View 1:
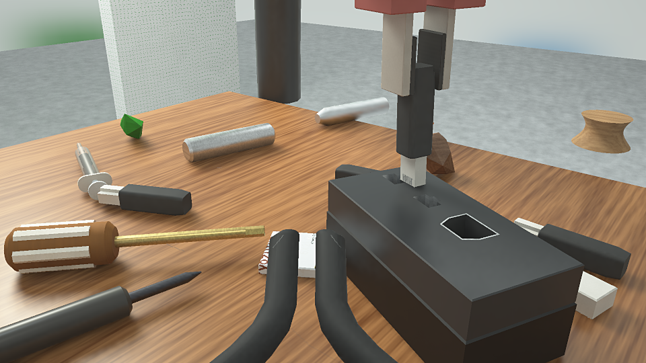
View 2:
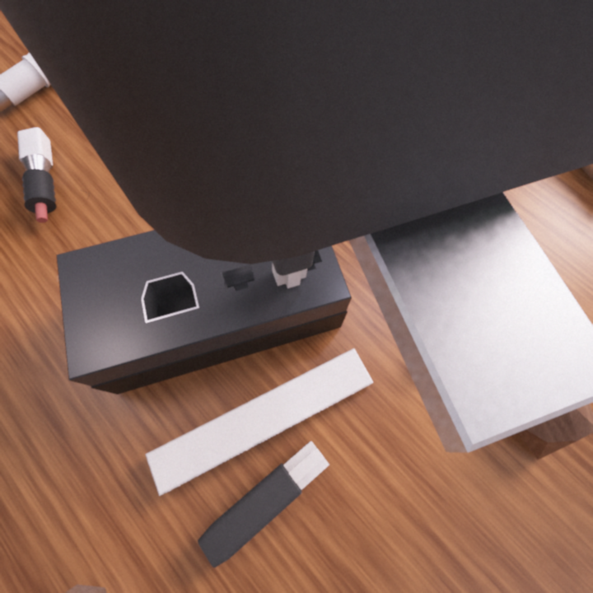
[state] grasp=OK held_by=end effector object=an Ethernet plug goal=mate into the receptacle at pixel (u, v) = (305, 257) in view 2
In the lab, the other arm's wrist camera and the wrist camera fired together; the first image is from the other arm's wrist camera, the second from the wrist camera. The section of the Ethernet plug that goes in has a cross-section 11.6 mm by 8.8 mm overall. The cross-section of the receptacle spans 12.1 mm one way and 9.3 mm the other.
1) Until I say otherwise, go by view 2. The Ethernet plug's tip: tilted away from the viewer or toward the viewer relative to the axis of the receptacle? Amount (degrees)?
Toward, 2°
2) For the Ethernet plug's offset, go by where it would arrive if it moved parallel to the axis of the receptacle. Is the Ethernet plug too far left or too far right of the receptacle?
left
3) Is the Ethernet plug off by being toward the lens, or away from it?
Toward the lens, 7.6 mm.
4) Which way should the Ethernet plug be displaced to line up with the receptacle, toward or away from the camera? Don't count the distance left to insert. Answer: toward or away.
away
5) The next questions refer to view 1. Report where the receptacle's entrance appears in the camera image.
(394, 178)
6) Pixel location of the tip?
(412, 182)
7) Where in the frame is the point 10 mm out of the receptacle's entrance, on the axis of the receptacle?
(395, 160)
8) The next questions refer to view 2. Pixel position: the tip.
(289, 274)
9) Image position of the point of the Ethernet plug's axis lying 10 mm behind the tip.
(289, 263)
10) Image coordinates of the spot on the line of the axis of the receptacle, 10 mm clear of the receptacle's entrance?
(305, 246)
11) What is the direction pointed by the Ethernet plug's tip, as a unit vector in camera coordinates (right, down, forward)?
[-0.04, 0.39, 0.92]
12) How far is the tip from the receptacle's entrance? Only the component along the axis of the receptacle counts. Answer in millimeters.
0.5 mm
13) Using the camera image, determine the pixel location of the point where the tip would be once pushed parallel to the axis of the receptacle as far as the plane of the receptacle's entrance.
(289, 275)
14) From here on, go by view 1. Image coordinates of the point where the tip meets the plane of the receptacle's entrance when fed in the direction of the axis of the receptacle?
(412, 183)
